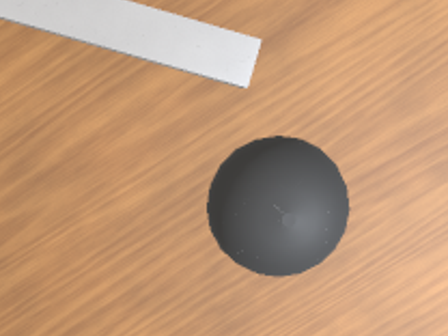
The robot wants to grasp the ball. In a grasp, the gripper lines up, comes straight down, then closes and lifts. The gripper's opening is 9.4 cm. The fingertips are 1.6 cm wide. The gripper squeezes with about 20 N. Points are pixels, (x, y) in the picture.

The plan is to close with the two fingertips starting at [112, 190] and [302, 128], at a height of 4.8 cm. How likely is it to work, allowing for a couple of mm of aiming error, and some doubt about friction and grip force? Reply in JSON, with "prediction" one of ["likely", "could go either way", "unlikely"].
{"prediction": "unlikely"}
